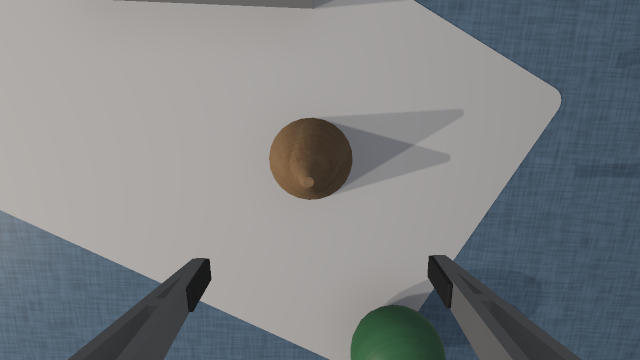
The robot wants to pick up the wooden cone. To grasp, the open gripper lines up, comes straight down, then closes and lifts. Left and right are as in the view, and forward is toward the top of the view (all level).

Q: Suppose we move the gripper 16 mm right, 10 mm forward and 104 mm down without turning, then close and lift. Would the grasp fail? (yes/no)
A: no

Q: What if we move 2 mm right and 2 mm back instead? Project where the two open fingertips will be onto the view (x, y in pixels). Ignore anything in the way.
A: (217, 272) and (433, 269)

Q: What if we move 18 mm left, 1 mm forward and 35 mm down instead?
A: (193, 228) and (365, 226)

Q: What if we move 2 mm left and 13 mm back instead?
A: (207, 300) and (419, 297)
